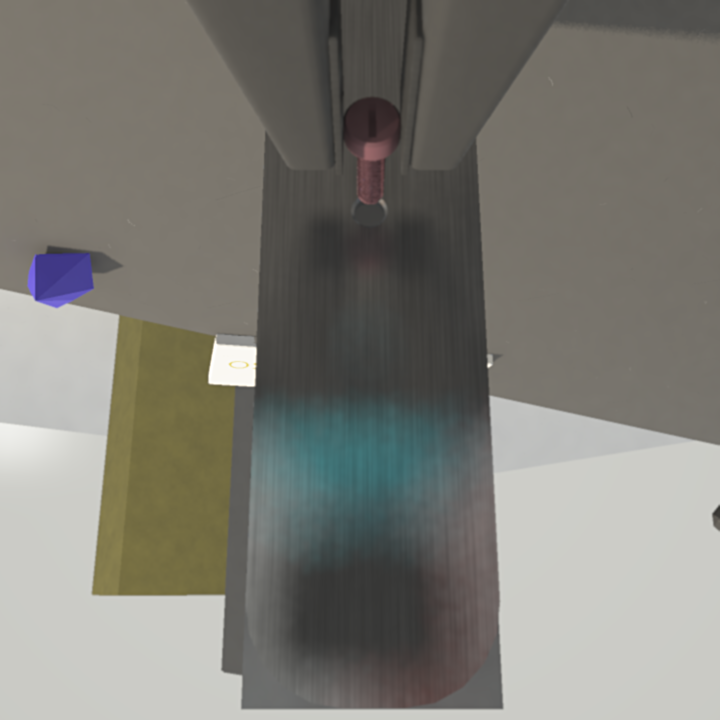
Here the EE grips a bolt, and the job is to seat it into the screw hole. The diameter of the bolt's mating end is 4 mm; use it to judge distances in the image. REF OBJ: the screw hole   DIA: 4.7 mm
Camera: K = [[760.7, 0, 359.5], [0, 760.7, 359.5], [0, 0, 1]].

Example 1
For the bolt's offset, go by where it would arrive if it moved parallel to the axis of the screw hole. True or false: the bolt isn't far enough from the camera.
False

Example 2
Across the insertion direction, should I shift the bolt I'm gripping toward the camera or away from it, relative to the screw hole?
I should shift it toward the camera.

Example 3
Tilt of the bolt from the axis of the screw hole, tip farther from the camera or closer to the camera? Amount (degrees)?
0°

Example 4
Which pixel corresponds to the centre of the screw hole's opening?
(369, 211)

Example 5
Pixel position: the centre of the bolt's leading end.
(370, 193)

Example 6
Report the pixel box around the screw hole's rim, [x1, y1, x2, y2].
[354, 197, 384, 224]

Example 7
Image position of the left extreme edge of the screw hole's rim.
(354, 210)

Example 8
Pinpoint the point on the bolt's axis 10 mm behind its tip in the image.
(371, 157)

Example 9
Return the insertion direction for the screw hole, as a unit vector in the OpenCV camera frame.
[0.00, 0.29, 0.96]

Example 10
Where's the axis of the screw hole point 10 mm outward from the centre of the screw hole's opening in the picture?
(370, 176)

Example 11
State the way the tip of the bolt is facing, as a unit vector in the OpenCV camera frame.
[0.00, 0.29, 0.96]

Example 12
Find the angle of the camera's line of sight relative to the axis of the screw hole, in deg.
28

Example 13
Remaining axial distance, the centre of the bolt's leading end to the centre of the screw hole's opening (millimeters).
1 mm

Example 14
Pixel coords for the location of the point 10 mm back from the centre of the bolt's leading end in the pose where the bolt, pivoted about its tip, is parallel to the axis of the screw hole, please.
(371, 157)

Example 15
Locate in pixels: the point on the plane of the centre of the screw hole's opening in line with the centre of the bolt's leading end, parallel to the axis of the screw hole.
(370, 197)
